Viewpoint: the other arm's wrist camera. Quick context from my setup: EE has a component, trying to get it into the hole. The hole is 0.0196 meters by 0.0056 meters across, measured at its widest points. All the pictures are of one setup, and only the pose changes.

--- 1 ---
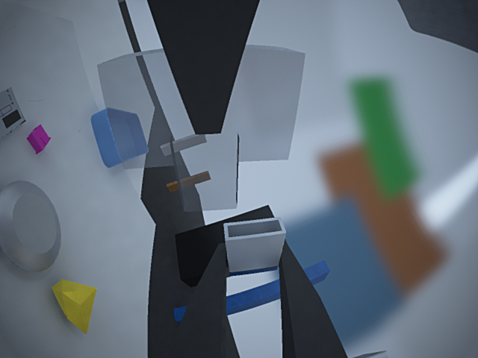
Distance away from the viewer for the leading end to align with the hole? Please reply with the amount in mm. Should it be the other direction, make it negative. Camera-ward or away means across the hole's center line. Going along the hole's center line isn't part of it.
0

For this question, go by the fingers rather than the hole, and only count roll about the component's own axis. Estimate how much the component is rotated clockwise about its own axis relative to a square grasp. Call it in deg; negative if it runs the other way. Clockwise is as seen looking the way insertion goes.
0
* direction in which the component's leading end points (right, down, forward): [-0.03, 0.77, 0.64]

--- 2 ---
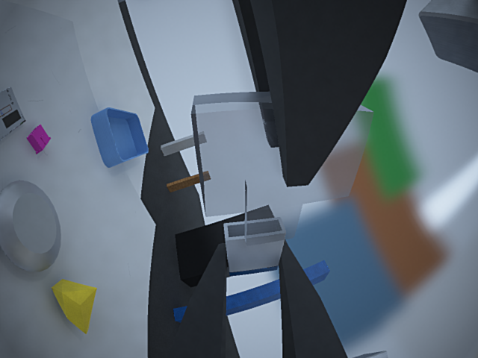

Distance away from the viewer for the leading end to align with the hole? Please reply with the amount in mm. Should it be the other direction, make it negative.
4

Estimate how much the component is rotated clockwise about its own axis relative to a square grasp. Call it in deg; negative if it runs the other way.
-5
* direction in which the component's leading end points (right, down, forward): [0.01, 0.81, 0.59]

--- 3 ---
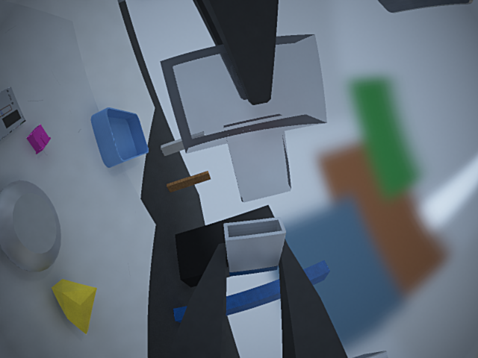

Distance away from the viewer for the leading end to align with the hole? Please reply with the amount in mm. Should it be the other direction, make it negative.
-4

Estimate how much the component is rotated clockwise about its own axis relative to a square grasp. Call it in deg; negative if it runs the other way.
0
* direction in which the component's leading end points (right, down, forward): [0.20, 0.87, 0.45]

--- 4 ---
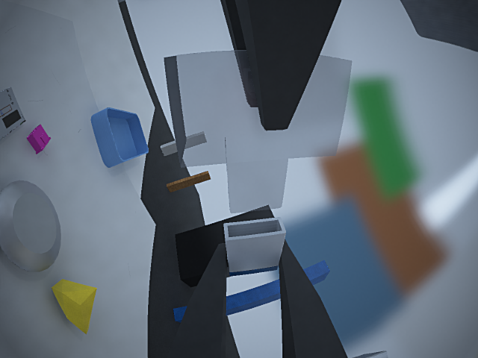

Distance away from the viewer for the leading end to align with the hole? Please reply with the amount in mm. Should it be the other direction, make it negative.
0

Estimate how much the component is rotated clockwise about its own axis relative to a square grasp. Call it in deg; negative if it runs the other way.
0
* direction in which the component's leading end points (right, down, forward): [0.02, 0.81, 0.59]
